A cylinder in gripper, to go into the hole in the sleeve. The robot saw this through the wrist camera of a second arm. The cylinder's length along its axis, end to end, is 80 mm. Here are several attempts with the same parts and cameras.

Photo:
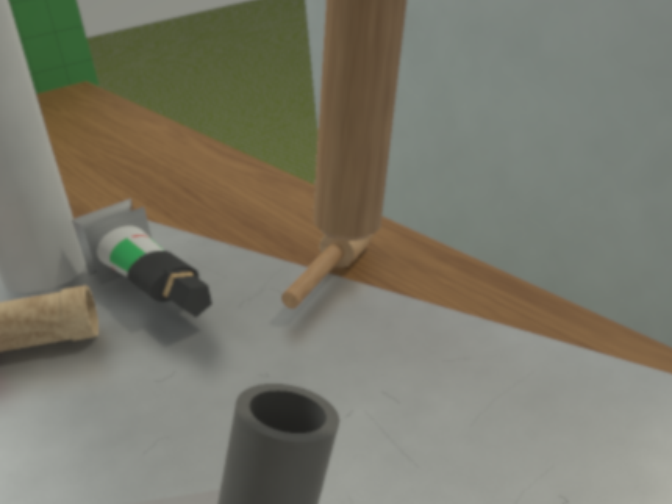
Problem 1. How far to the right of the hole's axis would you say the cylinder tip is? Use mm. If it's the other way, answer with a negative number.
2.4
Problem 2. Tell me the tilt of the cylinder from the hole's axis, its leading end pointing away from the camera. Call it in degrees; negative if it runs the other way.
8
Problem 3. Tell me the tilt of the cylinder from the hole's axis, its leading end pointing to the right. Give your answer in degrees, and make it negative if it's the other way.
8
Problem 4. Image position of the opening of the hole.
[288, 410]
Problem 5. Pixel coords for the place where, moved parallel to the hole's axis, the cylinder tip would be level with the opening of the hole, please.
[303, 414]
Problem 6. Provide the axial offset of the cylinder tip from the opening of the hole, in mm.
30.4 mm

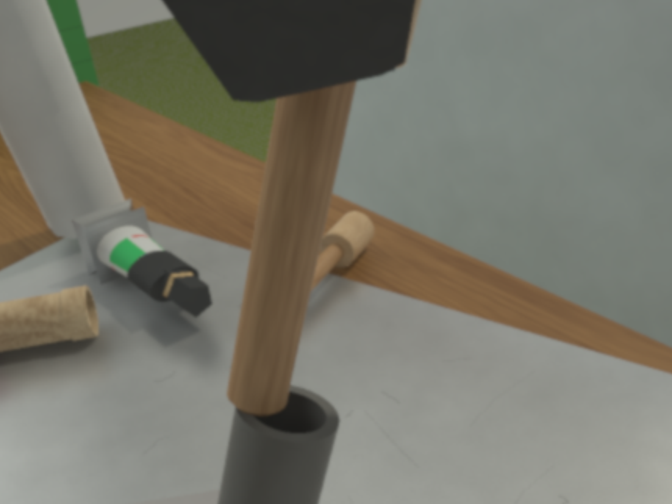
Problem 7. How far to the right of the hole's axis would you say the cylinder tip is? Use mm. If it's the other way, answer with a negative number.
-5.2
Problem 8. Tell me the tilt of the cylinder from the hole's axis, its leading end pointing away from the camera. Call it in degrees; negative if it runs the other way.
2
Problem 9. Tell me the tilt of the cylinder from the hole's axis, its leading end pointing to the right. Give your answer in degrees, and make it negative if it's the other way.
0
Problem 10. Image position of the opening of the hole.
[288, 410]
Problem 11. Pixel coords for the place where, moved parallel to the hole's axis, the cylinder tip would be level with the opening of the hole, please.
[255, 403]
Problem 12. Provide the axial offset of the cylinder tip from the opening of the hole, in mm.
0.3 mm

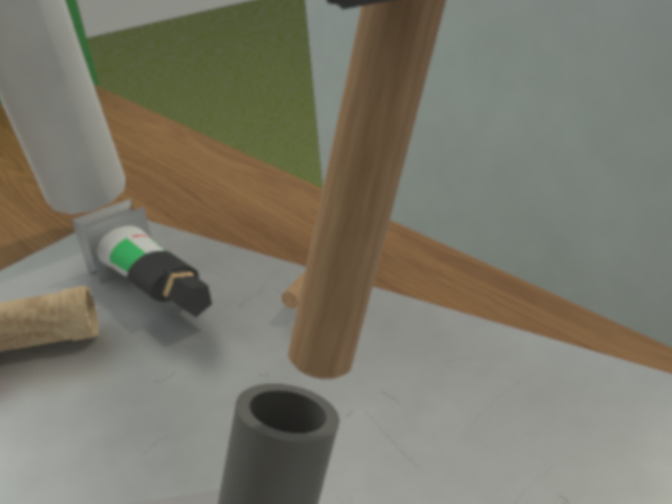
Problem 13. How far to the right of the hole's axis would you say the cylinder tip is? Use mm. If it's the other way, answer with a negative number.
2.9
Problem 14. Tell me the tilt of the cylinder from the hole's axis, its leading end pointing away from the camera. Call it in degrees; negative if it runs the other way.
0
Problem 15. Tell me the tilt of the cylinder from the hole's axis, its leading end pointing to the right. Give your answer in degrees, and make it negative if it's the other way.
0
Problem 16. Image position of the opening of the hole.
[288, 410]
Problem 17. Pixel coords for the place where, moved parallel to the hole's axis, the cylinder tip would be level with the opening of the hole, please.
[303, 431]
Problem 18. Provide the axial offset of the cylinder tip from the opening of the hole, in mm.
11.2 mm

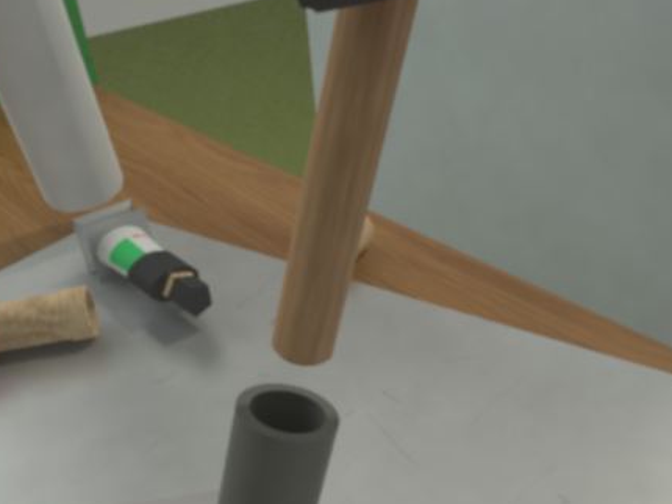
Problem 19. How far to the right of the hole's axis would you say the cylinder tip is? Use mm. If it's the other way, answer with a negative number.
0.0
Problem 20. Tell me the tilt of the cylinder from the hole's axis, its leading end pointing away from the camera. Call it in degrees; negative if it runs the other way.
0
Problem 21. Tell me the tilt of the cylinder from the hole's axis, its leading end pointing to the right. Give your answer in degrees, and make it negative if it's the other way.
0
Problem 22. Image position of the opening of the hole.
[288, 410]
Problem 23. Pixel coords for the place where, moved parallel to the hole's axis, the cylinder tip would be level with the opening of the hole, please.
[288, 410]
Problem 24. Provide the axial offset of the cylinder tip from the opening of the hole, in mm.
10.1 mm

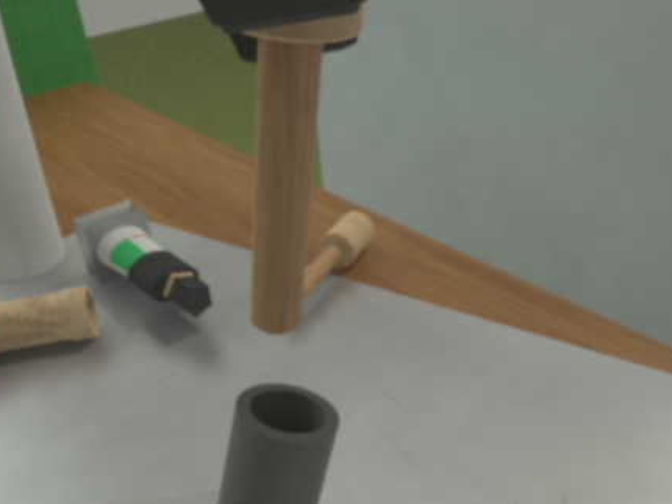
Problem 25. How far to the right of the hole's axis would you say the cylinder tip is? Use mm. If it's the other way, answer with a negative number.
-5.1
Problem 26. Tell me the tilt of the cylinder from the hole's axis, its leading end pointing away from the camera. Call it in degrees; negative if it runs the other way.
11
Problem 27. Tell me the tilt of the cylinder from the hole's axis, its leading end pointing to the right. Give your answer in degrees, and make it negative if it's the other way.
6
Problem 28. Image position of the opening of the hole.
[288, 410]
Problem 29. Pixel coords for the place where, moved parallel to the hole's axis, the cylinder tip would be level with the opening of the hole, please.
[273, 334]
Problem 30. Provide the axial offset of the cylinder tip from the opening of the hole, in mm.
2.3 mm
